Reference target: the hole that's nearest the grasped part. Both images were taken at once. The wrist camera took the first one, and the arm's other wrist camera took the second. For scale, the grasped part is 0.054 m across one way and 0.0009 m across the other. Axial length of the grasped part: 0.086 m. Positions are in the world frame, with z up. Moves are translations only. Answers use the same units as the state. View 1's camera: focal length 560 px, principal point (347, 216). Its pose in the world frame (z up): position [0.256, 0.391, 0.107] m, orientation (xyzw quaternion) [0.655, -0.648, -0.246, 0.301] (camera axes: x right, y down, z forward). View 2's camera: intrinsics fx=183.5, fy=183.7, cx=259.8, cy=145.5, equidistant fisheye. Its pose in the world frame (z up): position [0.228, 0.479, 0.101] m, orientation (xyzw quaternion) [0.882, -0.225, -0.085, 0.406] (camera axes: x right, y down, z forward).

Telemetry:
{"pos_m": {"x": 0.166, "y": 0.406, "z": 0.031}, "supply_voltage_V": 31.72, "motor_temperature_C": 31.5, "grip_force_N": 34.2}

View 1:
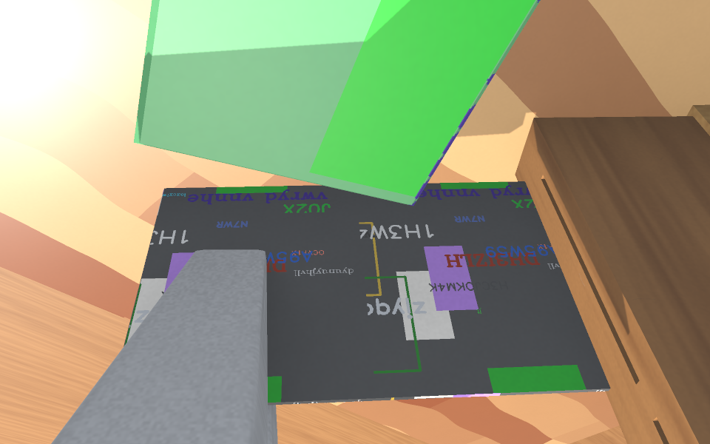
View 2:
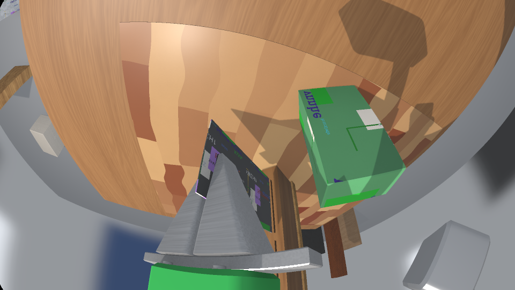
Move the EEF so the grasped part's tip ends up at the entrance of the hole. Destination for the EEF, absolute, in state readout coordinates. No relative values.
{"x": 0.167, "y": 0.401, "z": 0.030}
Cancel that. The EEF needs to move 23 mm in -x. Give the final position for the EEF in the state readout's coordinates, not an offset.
{"x": 0.143, "y": 0.406, "z": 0.031}
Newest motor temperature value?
31.5 C
